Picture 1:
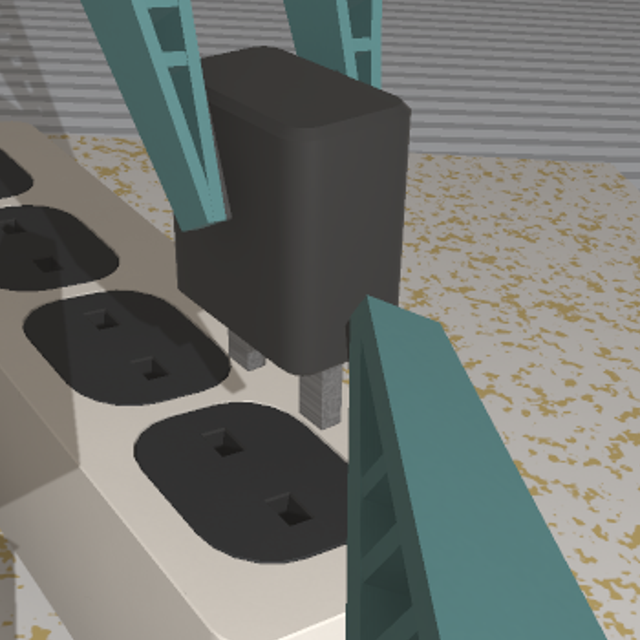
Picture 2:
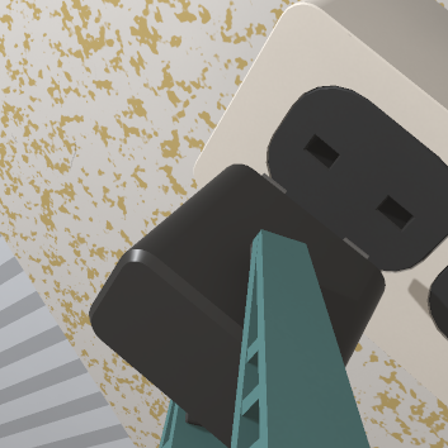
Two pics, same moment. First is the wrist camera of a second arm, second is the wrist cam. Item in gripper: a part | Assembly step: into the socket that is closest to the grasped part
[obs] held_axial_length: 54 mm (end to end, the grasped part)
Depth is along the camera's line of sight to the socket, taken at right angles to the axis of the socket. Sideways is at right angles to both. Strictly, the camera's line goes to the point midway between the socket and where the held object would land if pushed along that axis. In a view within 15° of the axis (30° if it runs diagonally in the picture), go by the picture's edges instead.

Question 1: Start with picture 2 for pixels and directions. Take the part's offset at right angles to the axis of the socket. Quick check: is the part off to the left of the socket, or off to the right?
It's off to the left.
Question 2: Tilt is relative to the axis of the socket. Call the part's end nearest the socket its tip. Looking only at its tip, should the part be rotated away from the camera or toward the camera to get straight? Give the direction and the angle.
Toward the camera, 7°
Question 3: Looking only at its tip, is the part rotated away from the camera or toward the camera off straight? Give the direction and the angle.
Away from the camera, 7°
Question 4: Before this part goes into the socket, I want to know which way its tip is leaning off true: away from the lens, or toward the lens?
Away from the lens
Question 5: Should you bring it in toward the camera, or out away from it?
In toward the camera
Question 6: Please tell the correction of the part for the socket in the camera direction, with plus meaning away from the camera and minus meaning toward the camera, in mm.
-2 mm
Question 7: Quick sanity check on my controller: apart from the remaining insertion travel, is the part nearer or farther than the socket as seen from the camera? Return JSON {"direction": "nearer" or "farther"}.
{"direction": "farther"}
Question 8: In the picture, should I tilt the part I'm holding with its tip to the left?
No
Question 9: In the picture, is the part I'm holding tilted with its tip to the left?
Yes
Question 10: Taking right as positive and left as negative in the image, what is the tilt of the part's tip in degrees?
-3°
